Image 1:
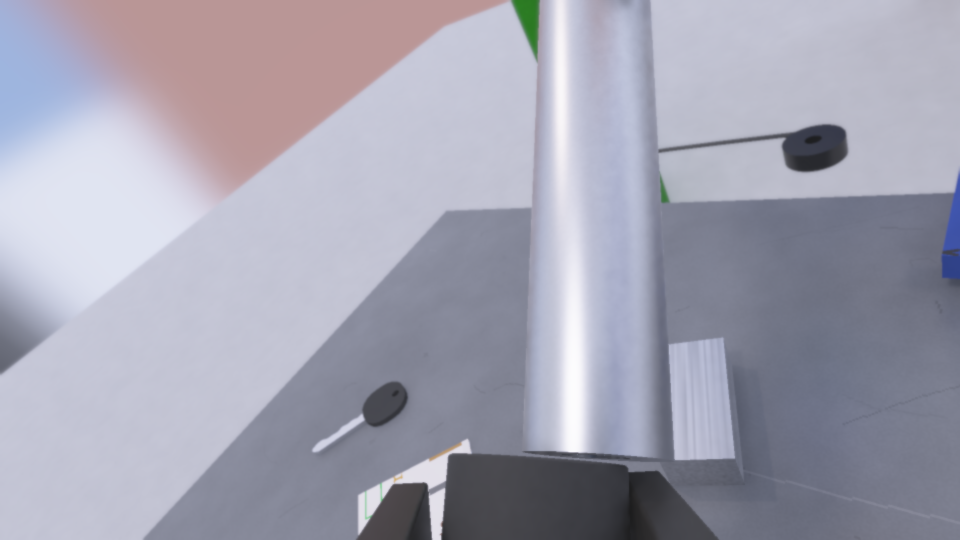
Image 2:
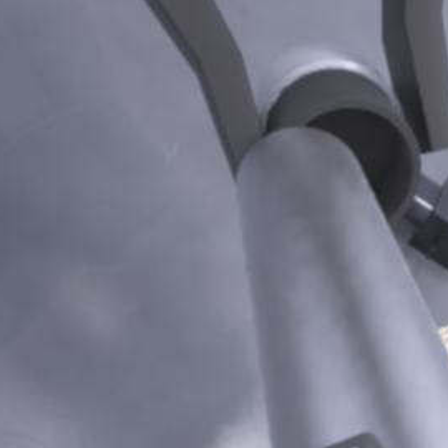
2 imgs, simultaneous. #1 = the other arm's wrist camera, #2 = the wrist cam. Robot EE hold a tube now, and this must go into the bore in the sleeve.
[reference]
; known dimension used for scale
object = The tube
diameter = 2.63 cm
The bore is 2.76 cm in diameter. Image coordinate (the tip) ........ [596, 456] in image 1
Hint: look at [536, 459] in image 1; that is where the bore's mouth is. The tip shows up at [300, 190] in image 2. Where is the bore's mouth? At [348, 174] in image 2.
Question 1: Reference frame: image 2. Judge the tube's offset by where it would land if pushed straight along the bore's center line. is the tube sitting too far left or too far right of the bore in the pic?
too far left
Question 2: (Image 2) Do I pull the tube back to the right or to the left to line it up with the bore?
right
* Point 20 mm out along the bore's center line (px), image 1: [540, 348]
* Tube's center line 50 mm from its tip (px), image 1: [594, 204]
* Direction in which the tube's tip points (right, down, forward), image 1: [-0.07, 0.94, -0.35]
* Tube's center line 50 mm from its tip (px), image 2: [338, 317]
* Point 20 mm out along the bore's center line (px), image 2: [366, 214]
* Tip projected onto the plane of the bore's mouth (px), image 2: [299, 188]
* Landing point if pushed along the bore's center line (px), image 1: [596, 464]
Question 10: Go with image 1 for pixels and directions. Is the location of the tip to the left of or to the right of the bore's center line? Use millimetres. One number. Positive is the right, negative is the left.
10.4
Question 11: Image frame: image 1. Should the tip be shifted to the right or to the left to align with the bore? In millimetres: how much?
Left, 10.4 mm
